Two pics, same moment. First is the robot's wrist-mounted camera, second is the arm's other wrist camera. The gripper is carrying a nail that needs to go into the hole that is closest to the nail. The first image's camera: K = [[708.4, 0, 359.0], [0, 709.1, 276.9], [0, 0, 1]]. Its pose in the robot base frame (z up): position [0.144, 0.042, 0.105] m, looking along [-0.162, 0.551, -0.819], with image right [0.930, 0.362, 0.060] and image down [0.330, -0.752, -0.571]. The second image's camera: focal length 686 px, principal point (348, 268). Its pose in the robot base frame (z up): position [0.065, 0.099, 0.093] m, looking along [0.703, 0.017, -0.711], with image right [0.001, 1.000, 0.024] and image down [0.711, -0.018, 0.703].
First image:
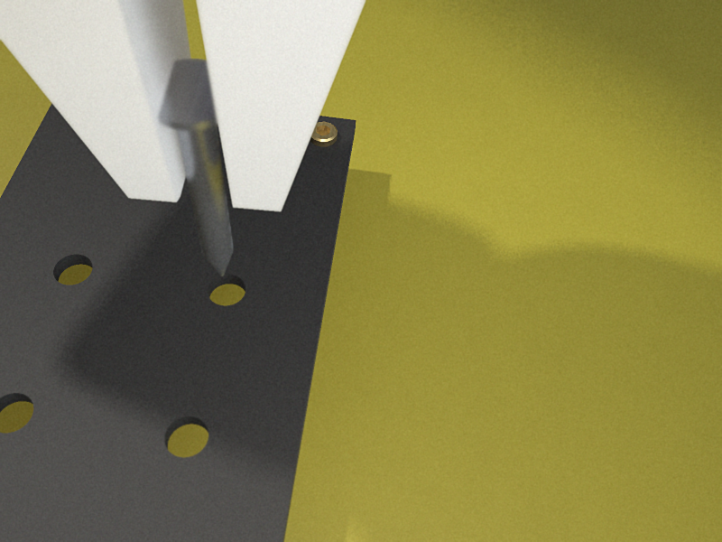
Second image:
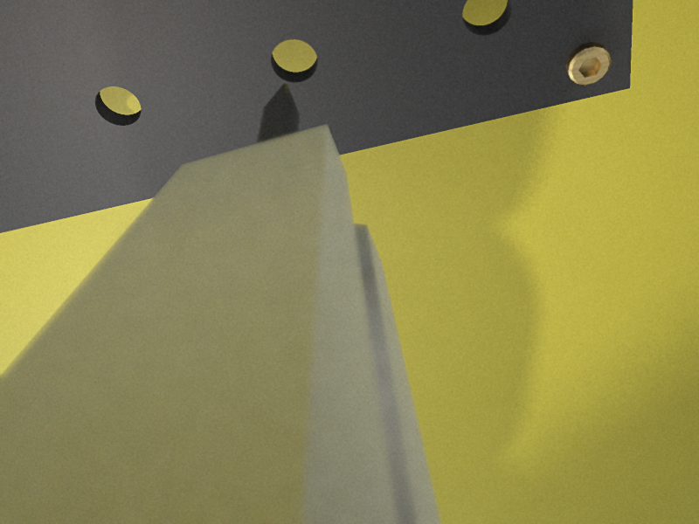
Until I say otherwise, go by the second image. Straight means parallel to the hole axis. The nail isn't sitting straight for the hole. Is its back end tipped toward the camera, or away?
Away
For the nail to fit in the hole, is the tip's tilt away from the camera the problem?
No
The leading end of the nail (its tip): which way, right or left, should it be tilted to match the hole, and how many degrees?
Left, 2°
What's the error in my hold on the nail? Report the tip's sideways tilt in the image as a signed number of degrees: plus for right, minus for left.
2°
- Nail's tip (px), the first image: (221, 274)
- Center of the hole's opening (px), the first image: (226, 289)
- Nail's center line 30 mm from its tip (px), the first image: (197, 133)
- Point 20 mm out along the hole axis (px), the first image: (212, 206)
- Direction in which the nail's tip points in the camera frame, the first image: [-0.07, 0.53, 0.84]
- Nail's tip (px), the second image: (285, 85)
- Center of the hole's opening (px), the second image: (294, 61)
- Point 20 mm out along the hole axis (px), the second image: (288, 153)
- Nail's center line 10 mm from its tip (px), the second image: (278, 134)
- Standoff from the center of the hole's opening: 6 mm
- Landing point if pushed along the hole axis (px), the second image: (286, 63)
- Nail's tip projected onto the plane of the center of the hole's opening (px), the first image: (225, 294)
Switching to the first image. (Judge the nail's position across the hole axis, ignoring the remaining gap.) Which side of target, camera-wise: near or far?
Near.
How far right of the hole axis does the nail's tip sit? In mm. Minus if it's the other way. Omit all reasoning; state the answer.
0
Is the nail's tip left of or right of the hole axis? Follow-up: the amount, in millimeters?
0 mm
